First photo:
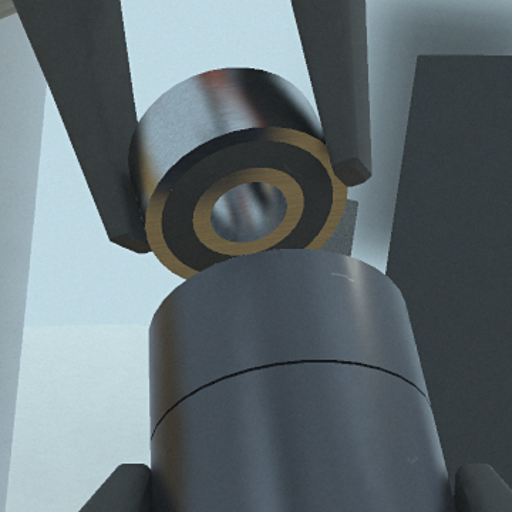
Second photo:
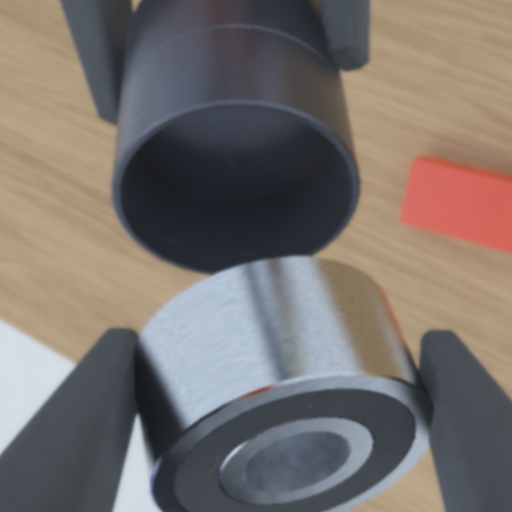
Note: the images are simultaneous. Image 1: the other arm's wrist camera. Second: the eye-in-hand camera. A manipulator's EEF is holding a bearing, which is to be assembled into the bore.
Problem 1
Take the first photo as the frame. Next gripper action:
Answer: Swing the bearing's back end 10 deg right and 3 deg towards the camera, pivoting on its leading end. Move the bearing 2 mm right and 2 mm towards the camera. Then guide it straight in.
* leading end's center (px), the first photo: [249, 213]
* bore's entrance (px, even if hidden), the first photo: [279, 333]
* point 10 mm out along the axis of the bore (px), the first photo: [272, 278]
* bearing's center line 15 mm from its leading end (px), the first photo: [226, 155]
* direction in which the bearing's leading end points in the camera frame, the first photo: [0.29, 0.72, -0.62]
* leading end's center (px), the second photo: [264, 347]
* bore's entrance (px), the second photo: [237, 198]
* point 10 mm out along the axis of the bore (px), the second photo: [239, 250]
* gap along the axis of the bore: 26 mm
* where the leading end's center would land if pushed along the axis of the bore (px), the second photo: [255, 202]
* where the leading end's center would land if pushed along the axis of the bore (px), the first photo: [264, 342]
